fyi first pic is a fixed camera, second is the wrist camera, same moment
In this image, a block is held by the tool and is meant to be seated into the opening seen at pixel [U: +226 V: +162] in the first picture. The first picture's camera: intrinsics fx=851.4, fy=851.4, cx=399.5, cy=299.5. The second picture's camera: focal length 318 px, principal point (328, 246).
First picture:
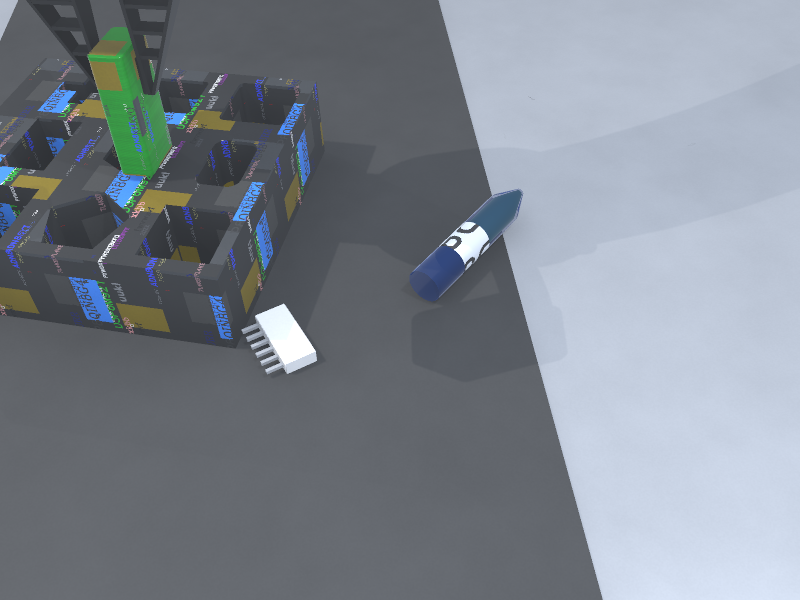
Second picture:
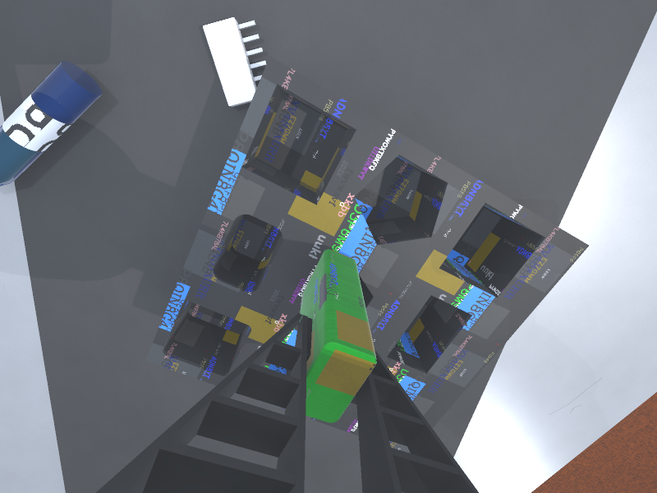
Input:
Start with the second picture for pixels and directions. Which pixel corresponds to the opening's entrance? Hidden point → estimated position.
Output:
(247, 254)
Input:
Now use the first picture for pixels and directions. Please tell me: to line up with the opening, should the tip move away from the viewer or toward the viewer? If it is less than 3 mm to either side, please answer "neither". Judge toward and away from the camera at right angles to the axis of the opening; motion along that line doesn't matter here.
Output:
Toward
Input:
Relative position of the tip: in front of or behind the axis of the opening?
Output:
Behind
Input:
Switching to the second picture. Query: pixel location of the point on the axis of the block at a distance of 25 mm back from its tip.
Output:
(329, 315)
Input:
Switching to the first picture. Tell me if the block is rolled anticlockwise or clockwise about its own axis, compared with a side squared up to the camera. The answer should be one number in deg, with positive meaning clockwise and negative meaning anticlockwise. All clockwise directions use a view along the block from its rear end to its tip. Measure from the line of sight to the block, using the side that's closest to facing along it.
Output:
+29
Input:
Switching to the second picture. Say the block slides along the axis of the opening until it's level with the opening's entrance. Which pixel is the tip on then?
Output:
(328, 277)
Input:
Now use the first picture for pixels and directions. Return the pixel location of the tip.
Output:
(148, 159)
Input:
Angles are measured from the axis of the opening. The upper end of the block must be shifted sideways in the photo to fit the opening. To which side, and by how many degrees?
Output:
Left, 2°
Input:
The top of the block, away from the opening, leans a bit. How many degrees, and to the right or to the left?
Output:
2° to the right
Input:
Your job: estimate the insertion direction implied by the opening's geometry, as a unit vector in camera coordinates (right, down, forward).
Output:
[0.04, 0.69, 0.72]
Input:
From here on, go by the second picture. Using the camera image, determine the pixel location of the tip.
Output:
(328, 279)
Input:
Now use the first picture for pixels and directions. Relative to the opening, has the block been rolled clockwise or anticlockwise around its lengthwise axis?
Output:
Anticlockwise
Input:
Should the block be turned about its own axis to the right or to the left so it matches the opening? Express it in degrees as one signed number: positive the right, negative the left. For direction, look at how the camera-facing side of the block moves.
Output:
-3
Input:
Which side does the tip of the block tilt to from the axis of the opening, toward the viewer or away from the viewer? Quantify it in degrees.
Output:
3° toward
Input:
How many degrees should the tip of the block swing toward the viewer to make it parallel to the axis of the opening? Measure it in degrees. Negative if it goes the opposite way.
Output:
-3
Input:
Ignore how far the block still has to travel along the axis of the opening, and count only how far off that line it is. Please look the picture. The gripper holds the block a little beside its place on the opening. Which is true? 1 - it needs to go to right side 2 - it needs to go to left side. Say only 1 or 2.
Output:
1
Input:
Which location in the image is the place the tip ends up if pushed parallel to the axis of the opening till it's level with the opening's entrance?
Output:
(149, 163)
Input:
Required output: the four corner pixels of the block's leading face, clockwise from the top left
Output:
(143, 142), (173, 144), (152, 177), (120, 175)
